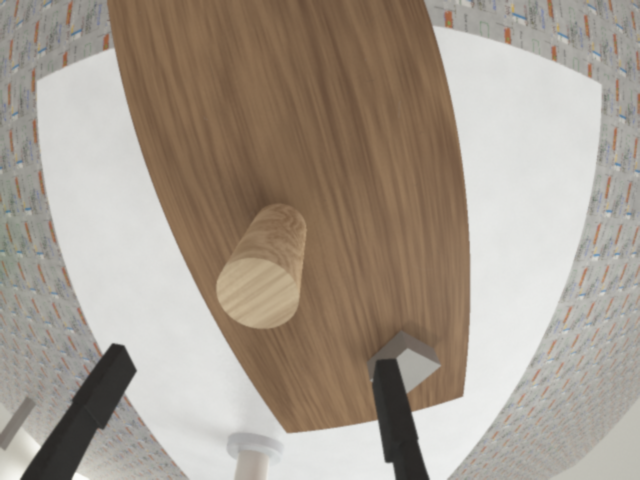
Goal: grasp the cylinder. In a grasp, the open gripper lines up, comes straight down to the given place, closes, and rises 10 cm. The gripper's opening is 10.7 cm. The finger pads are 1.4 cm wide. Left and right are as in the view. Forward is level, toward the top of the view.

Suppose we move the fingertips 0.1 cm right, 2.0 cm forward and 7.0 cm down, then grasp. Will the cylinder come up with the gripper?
Yes
